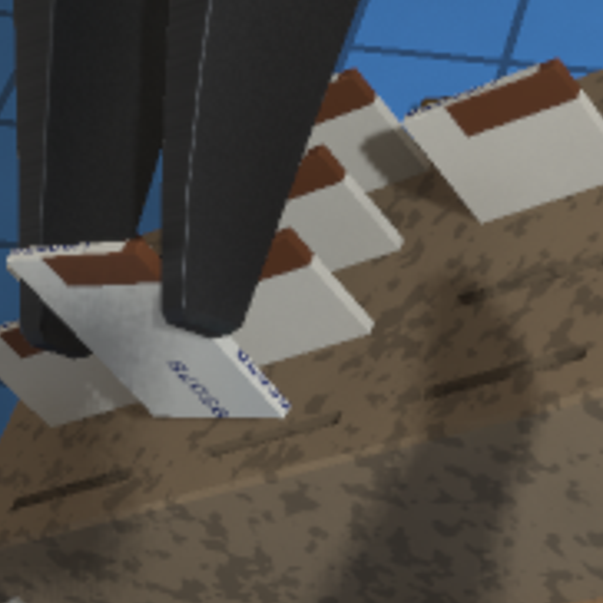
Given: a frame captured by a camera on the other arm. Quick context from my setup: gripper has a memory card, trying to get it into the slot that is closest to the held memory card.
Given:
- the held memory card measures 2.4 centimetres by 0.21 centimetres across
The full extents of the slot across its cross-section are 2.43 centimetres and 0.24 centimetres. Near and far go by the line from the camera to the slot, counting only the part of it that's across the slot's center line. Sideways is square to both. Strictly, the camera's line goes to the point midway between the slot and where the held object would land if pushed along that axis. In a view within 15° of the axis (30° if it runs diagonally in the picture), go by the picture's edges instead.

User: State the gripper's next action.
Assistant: Swing the memory card's tail end 4° to the far side, pivoting on its leading end. Turn it 13° counterclockwise, as seen from its tail end. Shift the memory card 2.4 mm right and 2.6 mm to the far side. Then push it straight in.
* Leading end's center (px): (221, 411)
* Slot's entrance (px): (269, 435)
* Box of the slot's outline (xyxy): [200, 409, 343, 460]
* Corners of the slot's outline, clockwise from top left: (205, 446), (343, 409), (338, 423), (200, 460)
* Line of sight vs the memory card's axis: 56°
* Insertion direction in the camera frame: [0.57, 0.64, 0.52]
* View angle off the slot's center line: 59°
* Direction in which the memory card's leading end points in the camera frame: [0.52, 0.62, 0.58]
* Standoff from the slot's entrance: 9.2 mm
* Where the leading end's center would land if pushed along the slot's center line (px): (263, 455)
